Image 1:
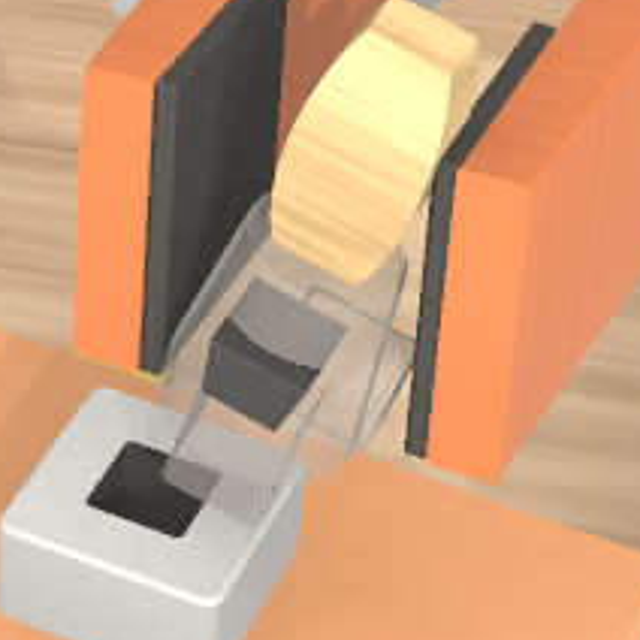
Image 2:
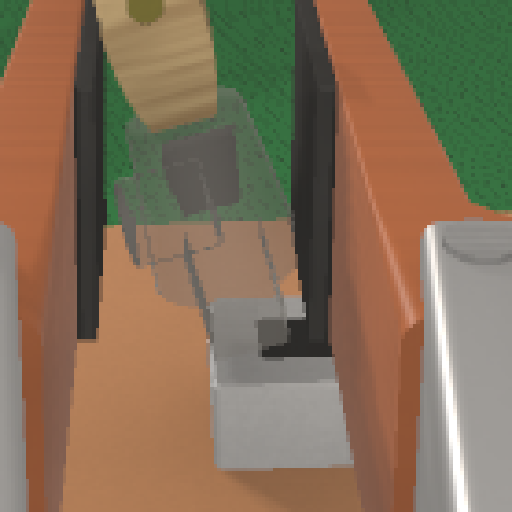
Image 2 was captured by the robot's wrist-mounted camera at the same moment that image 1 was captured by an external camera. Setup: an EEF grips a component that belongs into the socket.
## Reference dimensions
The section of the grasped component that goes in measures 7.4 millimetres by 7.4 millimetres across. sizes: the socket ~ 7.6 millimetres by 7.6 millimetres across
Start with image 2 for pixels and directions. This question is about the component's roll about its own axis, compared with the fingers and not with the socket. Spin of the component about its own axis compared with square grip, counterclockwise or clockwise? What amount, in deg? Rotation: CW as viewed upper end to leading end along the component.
0°
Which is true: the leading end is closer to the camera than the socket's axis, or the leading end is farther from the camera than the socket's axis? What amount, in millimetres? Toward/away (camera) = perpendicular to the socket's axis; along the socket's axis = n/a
2 mm closer
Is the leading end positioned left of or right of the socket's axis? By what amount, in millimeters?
4 mm left
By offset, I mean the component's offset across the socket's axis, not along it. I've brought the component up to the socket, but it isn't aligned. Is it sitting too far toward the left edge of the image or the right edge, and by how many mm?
The left edge, 4 mm
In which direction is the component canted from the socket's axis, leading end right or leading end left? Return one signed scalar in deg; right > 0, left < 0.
+14
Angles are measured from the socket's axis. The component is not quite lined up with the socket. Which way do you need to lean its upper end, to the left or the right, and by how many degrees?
To the right, 14°
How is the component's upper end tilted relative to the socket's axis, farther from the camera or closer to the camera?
Closer
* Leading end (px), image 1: [225, 474]
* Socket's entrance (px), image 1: [154, 488]
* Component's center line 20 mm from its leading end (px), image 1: [312, 279]
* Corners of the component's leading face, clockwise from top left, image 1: [200, 418], [290, 469], [250, 531], [158, 478]
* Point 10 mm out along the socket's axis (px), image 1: [160, 382]
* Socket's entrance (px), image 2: [297, 337]
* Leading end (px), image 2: [250, 331]
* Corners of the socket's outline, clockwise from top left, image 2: [255, 319], [331, 316], [340, 356], [260, 358]
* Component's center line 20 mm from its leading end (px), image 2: [193, 146]
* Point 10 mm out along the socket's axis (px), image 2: [294, 242]
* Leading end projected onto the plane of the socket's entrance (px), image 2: [251, 349]
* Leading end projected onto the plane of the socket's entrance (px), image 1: [223, 493]
